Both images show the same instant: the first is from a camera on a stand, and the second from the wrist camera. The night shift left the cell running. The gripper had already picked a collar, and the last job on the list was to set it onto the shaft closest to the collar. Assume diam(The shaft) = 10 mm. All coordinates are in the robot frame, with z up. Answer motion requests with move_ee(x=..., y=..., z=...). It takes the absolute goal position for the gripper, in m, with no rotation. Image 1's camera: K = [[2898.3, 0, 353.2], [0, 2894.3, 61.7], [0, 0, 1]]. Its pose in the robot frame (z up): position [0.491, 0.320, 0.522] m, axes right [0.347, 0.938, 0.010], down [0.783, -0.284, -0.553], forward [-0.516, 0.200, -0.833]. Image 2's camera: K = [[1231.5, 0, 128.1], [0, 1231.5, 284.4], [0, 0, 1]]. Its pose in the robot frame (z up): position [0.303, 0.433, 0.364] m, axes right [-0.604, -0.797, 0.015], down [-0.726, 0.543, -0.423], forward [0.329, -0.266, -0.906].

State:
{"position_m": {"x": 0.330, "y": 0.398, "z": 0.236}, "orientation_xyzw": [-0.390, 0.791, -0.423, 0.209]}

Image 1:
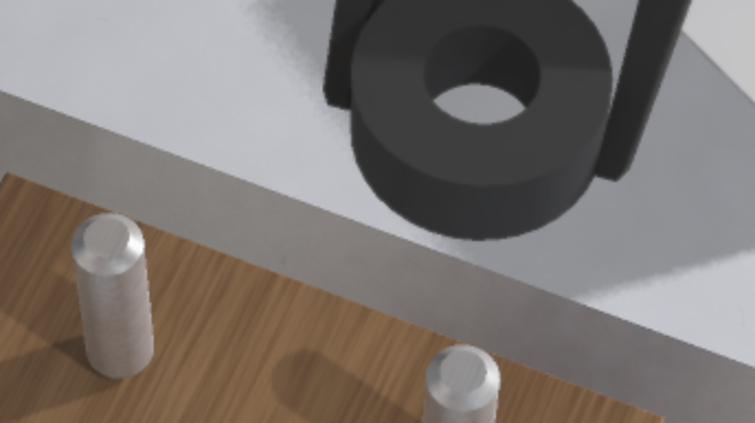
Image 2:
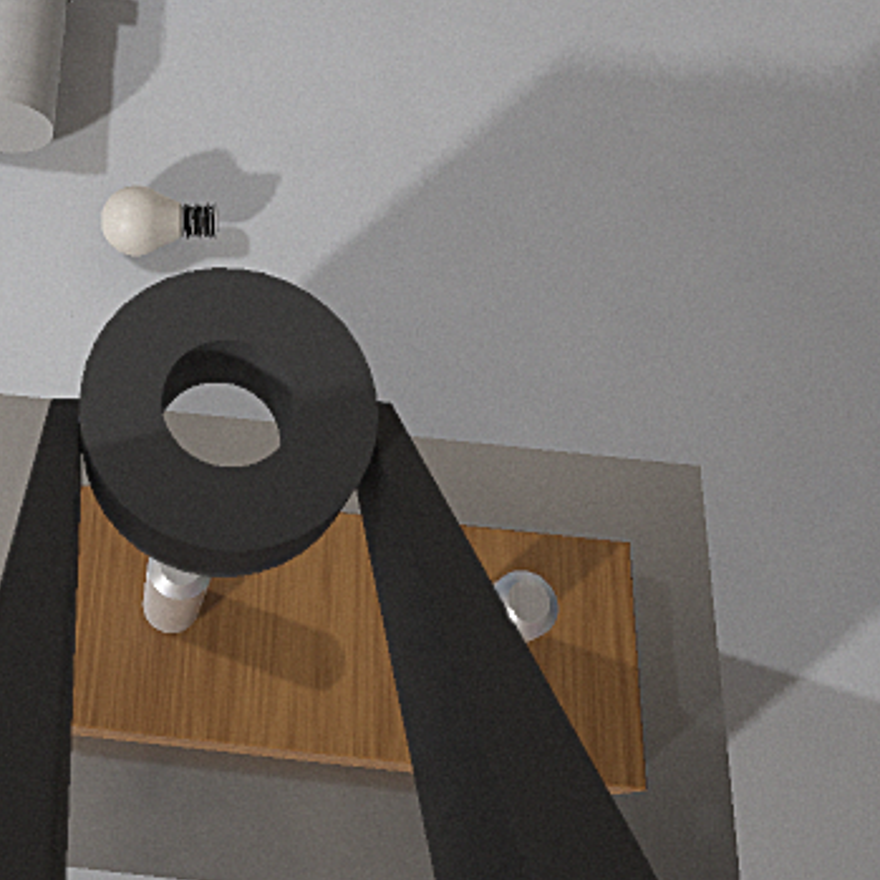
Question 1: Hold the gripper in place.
move_ee(x=0.330, y=0.398, z=0.236)
